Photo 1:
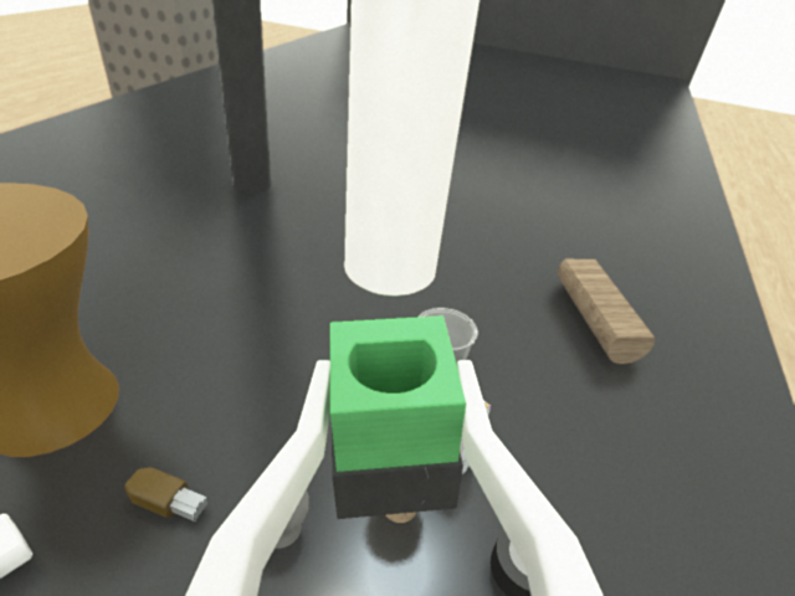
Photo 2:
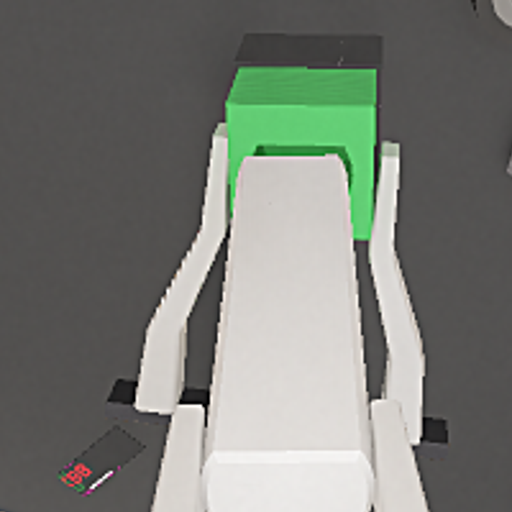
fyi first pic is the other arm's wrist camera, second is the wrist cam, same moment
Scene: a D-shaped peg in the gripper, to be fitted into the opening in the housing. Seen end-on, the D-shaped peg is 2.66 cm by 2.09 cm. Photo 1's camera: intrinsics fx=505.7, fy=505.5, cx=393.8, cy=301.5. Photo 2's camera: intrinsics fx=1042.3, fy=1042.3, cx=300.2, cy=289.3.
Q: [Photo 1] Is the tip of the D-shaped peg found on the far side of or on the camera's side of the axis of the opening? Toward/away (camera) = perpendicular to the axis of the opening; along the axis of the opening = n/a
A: Far side

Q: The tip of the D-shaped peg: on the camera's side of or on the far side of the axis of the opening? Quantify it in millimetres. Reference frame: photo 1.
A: Far side, 10.1 mm

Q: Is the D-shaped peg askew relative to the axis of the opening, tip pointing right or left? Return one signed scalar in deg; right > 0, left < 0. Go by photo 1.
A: -4

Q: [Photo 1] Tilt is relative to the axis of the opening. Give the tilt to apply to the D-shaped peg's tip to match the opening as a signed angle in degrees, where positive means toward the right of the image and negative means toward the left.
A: +4°
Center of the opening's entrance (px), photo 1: [392, 358]
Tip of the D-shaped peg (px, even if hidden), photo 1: [389, 270]
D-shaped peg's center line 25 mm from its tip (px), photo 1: [397, 192]
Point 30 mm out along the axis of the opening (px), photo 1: [393, 281]
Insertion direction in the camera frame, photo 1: [-0.01, 0.78, 0.63]
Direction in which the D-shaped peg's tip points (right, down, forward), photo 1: [-0.08, 0.79, 0.61]
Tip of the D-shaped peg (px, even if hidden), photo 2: [292, 182]
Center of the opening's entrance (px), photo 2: [300, 174]
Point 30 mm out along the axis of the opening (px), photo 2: [291, 226]
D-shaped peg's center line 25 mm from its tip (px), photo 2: [291, 230]
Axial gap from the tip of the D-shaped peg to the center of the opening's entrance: 26.6 mm
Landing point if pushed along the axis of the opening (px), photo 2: [300, 139]
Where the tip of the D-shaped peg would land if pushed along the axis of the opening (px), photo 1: [389, 336]
